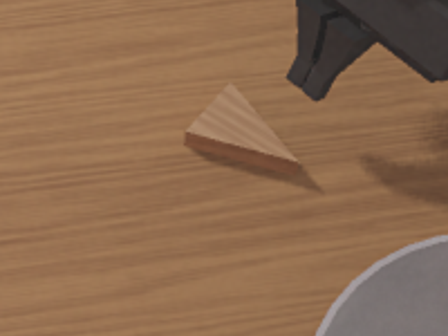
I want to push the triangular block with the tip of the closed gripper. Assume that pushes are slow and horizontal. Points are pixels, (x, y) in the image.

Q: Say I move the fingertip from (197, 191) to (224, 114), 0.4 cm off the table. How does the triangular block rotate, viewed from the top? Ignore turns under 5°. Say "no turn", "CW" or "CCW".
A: CW
